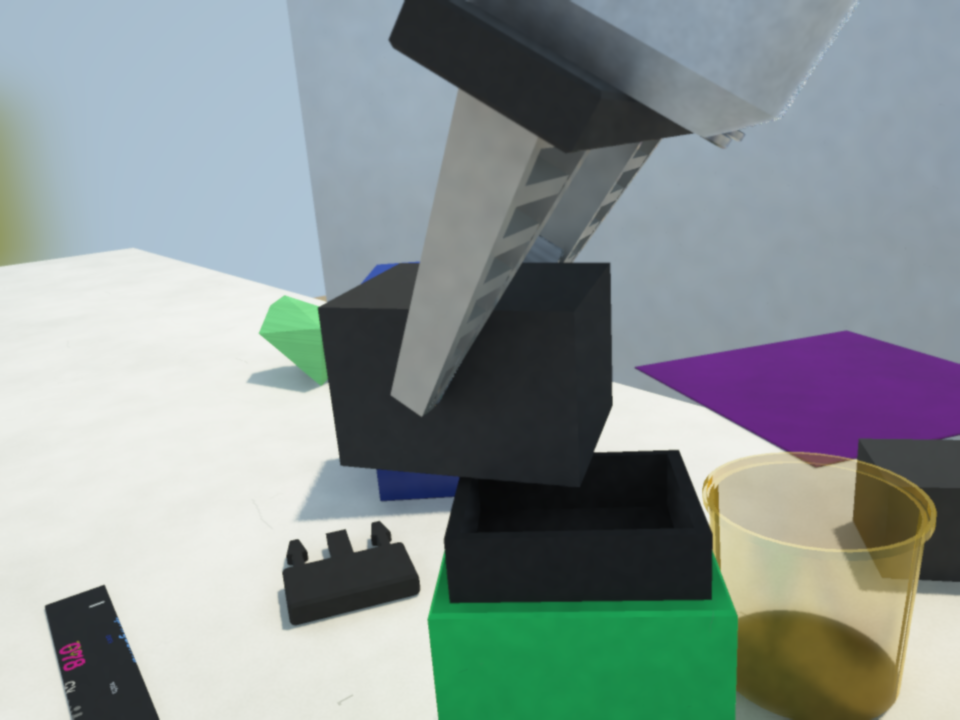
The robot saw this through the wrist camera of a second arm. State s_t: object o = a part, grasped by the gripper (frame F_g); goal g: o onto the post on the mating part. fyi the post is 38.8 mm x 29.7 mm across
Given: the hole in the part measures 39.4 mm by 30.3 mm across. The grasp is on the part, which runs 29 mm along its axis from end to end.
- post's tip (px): (572, 490)
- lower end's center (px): (484, 435)
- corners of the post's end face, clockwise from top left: (464, 456), (679, 449), (712, 533), (443, 539)
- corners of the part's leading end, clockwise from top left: (340, 466), (414, 396), (612, 407), (579, 488)
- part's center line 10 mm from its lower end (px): (480, 385)
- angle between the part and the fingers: 32°
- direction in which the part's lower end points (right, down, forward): [0.07, 0.94, 0.32]
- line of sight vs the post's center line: 63°
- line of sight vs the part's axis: 65°
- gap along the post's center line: 2.6 mm
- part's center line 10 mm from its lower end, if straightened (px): (480, 384)
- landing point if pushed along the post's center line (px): (485, 448)
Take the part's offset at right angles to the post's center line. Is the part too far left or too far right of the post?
left
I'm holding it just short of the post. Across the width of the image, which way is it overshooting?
To the left.
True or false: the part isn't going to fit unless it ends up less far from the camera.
True
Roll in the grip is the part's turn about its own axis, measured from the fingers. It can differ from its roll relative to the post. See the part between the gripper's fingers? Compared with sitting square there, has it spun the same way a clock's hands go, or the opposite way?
It has spun the opposite way to a clock's hands, by 3°.
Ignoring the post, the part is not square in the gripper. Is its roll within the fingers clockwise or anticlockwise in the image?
Anticlockwise
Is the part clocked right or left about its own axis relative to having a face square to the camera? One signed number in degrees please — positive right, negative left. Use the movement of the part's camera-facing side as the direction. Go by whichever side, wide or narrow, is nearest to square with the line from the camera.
-20
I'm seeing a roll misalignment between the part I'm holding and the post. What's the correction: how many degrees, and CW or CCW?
13° CCW
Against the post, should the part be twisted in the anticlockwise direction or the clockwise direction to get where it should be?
anticlockwise
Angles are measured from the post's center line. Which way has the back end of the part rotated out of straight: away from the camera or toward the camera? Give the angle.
Toward the camera, 2°
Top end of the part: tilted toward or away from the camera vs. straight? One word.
toward
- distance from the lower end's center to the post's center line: 24.1 mm
